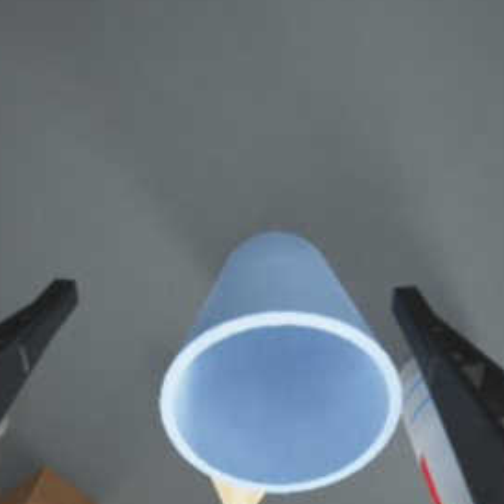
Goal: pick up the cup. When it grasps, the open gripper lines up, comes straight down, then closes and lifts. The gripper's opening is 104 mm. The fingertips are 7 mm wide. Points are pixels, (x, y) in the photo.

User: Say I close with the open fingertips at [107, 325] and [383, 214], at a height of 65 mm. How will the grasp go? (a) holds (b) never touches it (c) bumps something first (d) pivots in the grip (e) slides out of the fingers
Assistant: e
